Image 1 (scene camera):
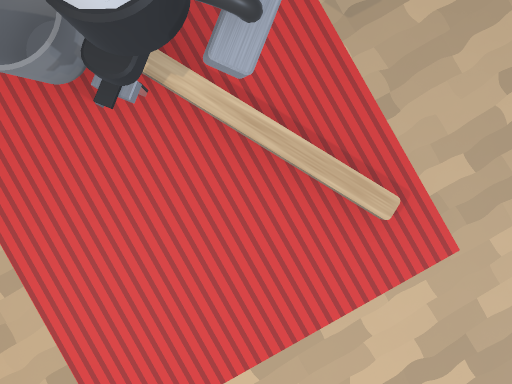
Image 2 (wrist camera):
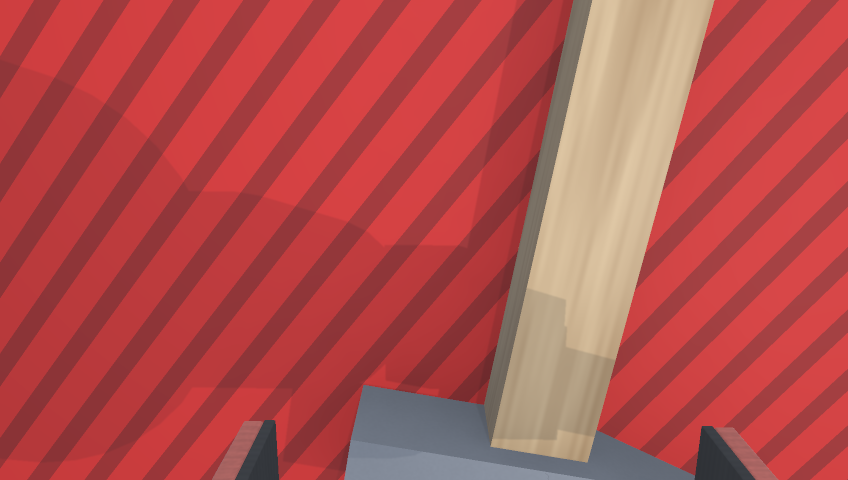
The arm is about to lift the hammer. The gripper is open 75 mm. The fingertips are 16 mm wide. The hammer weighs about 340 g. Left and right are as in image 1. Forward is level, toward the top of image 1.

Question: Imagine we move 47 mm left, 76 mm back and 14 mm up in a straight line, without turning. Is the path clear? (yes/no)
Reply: yes
